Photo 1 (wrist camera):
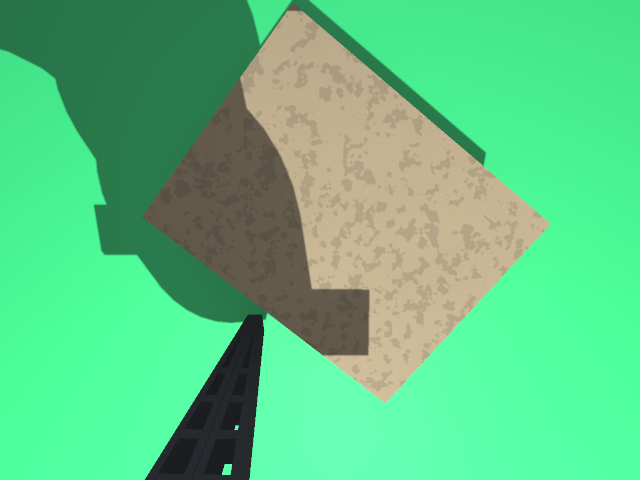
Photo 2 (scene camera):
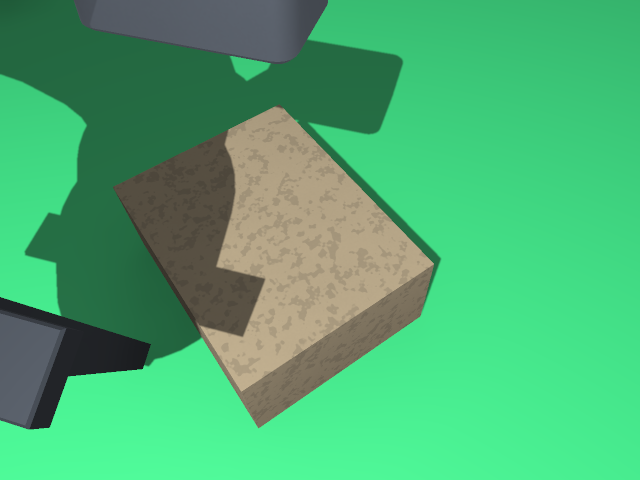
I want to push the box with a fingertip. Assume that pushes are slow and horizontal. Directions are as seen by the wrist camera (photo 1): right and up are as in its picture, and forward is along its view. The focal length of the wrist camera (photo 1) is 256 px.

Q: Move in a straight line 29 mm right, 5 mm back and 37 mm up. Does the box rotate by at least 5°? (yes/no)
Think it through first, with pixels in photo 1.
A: The push goes from [256, 322] to [318, 243].
In photo 1, it goes mostly up.
The center of mass is at [339, 218].
The push's line passes through the center of mass.
Pushing up, through the center of mass, slides it with almost no turn.
Answer: no
